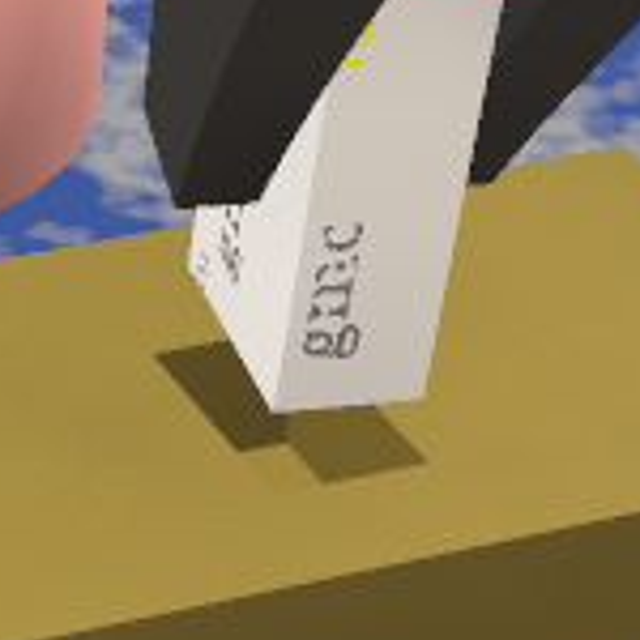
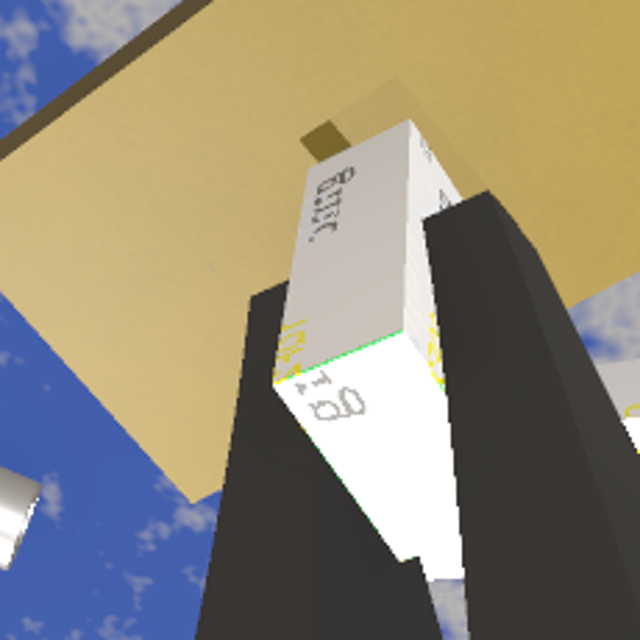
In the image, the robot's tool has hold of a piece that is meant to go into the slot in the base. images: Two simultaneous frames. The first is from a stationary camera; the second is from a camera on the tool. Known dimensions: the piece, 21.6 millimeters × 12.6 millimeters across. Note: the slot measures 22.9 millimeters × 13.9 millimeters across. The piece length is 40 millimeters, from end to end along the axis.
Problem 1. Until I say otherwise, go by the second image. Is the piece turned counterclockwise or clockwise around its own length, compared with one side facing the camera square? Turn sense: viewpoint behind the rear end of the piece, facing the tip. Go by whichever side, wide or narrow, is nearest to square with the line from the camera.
counterclockwise

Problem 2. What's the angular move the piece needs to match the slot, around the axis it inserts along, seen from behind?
7 degrees counterclockwise

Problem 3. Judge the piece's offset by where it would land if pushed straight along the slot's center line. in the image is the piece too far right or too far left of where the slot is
too far right

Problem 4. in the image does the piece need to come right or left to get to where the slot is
left

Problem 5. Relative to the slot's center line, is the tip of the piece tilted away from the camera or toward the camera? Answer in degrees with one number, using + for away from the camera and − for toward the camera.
-2

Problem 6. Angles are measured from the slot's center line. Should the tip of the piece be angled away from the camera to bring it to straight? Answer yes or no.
yes

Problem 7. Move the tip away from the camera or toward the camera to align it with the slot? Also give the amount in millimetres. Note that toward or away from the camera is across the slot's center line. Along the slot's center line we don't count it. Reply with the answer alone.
toward, 0.6 mm

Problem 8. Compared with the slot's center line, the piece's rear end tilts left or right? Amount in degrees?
right, 3°

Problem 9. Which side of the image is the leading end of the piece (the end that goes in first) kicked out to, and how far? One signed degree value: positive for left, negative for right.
3°
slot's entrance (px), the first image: [287, 407]
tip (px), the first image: [302, 332]
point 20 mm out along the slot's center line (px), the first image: [309, 195]
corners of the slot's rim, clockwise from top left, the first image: [151, 354], [298, 325], [429, 462], [274, 494]
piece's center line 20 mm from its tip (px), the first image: [339, 120]
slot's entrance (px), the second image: [407, 182]
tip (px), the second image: [408, 219]
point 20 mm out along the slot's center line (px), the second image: [393, 268]
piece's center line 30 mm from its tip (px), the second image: [403, 383]
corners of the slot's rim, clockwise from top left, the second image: [298, 139], [395, 75], [519, 225], [418, 282]
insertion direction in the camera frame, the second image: [0.29, -0.41, 0.86]
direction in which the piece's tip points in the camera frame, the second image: [0.23, -0.44, 0.87]
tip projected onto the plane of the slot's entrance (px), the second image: [413, 187]
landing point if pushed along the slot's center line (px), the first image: [293, 412]
